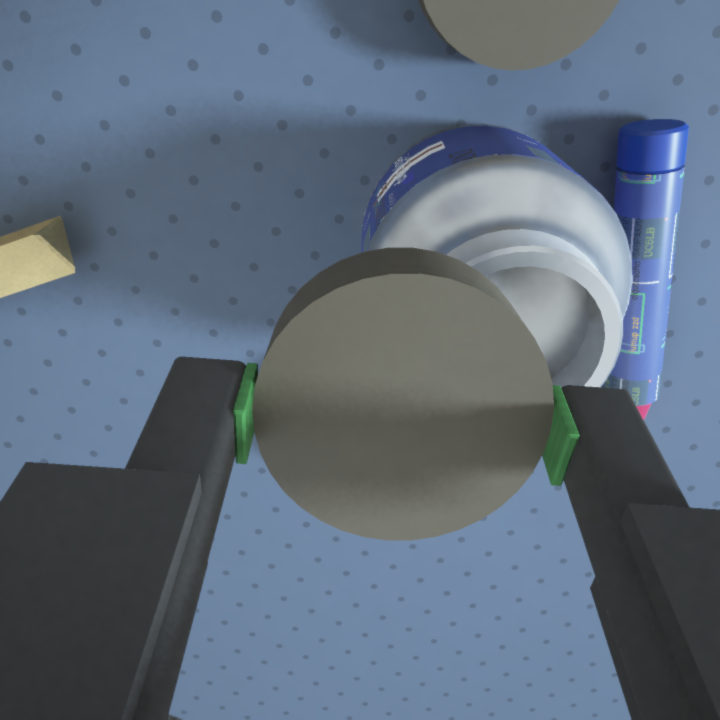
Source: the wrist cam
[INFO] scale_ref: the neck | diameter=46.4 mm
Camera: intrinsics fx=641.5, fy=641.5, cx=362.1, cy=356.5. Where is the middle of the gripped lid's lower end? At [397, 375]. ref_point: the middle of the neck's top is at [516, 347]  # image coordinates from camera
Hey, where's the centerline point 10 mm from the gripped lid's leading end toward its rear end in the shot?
[400, 397]

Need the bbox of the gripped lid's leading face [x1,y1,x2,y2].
[267, 247, 528, 485]

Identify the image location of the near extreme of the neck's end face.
[498, 255]

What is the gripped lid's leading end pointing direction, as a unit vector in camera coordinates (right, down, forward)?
[0.00, -0.39, 0.92]

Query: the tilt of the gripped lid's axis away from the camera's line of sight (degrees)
25

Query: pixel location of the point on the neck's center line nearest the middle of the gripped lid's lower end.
[529, 377]

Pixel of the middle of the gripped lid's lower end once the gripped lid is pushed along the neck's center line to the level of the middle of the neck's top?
[395, 346]

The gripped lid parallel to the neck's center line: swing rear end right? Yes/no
No

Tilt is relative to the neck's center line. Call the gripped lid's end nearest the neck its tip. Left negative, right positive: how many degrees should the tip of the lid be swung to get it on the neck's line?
2°

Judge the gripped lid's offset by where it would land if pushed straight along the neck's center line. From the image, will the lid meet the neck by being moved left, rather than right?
No

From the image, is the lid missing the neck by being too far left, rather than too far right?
Yes

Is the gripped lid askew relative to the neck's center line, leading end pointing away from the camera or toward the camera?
Away

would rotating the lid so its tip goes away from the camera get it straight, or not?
no

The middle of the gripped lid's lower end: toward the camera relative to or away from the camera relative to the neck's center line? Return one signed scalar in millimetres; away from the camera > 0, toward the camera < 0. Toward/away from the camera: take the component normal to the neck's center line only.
-8
